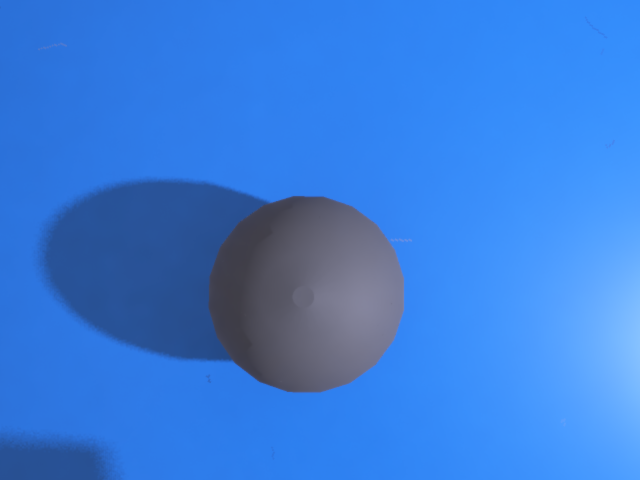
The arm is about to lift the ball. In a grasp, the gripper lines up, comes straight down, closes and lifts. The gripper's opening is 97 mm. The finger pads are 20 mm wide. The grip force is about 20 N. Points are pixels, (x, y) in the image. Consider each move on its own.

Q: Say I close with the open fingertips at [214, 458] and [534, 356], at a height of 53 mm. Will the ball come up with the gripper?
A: No.

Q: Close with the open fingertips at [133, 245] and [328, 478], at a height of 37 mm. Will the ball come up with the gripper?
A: No.

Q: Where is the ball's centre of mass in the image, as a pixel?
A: [306, 292]
